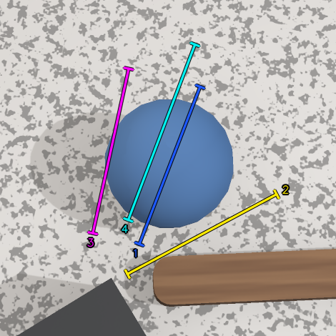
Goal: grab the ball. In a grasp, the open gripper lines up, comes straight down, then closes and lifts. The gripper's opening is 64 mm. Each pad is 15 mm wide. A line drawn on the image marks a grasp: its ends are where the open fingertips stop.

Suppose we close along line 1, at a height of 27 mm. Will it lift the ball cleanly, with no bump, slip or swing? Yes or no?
Yes
